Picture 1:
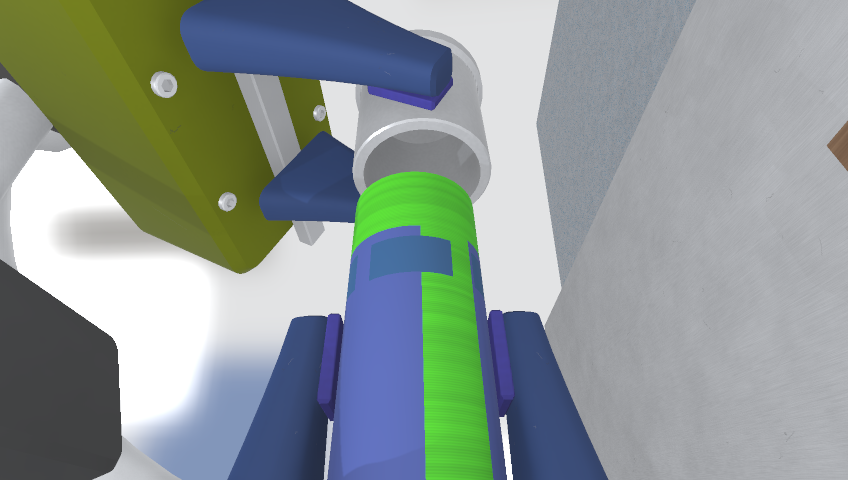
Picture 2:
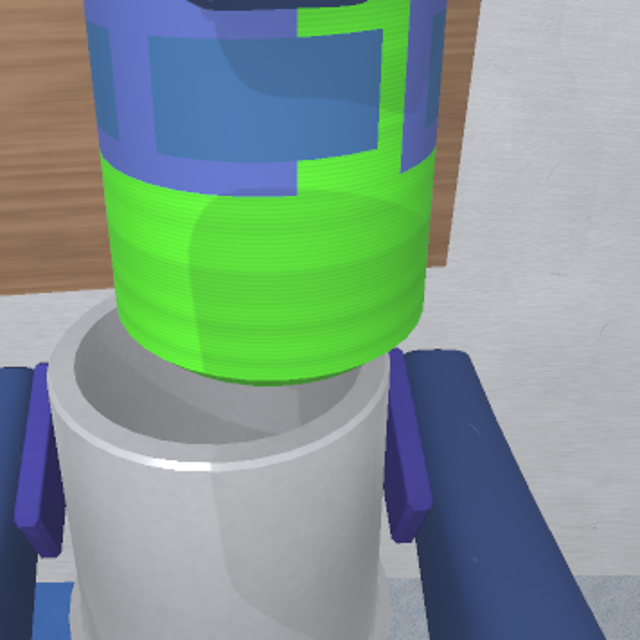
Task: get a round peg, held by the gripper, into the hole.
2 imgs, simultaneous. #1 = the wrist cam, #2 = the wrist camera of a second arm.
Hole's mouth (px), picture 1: (422, 177)
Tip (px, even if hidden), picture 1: (414, 208)
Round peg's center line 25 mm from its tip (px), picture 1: (415, 309)
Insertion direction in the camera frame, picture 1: [-0.03, -0.78, 0.62]
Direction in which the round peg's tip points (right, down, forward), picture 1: [-0.02, -0.78, 0.62]
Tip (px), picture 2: (268, 309)
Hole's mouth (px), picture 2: (218, 347)
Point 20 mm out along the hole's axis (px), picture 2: (207, 132)
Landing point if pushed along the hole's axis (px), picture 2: (269, 357)
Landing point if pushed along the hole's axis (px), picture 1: (414, 192)
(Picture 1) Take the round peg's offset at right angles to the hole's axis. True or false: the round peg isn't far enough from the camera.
False
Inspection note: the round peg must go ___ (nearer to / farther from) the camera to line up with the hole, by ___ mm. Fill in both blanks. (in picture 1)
Nearer to, 4 mm
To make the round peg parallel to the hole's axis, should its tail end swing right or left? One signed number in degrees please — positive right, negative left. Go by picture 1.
0
